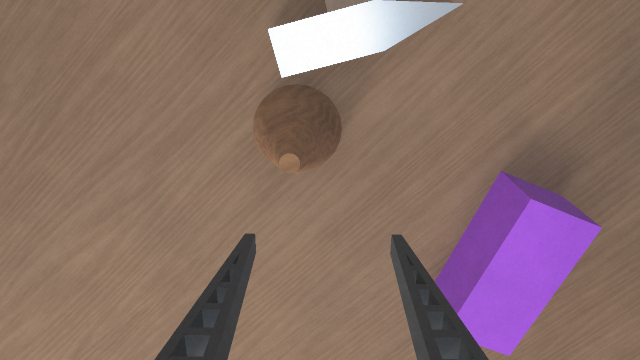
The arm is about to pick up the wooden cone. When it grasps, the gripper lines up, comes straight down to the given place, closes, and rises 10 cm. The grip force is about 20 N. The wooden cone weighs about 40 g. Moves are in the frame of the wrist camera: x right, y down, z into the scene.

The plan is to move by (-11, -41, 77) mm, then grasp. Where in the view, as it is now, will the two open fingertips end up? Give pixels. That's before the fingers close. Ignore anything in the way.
(255, 148) and (347, 148)

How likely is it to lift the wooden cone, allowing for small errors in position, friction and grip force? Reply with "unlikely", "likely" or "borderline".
likely

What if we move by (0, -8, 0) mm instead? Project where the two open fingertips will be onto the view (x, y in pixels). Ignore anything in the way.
(255, 220) and (390, 221)

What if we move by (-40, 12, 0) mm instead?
(146, 275) and (281, 277)

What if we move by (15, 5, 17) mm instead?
(298, 249) and (421, 250)

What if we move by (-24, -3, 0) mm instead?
(191, 234) and (326, 235)
